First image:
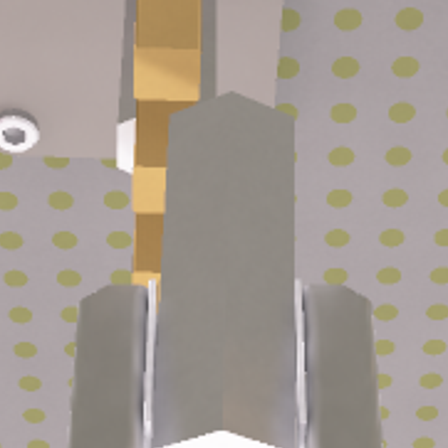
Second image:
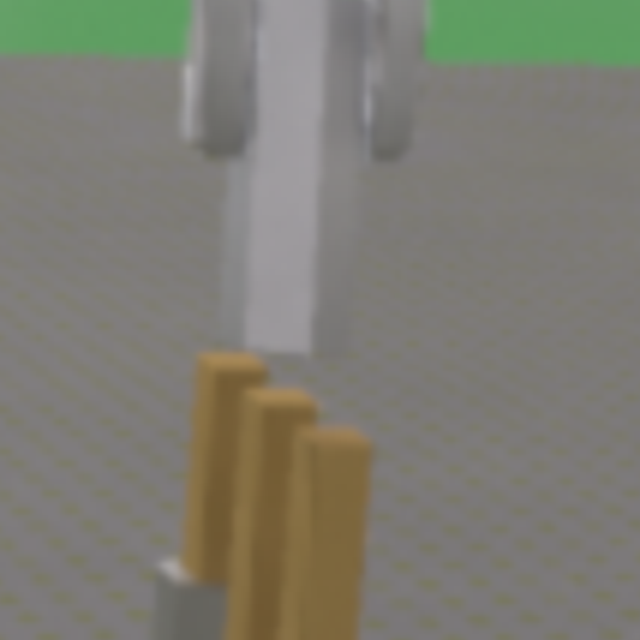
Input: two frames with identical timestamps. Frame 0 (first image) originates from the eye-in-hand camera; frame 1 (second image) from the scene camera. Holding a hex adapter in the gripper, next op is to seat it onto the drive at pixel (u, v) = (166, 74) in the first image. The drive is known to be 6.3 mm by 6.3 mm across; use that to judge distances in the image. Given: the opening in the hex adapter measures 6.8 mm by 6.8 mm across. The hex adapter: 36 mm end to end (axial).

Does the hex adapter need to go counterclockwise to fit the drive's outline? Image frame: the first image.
No
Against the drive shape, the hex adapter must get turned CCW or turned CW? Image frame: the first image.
CW
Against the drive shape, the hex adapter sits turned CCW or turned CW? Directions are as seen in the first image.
CCW
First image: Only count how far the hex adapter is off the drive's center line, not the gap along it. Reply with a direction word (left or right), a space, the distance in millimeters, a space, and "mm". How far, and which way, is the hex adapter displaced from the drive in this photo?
right 6 mm
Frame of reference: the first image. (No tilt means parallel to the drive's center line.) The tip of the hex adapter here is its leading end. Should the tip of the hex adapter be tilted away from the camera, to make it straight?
Yes
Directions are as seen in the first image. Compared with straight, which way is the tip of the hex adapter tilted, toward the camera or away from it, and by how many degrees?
Toward the camera, 7°
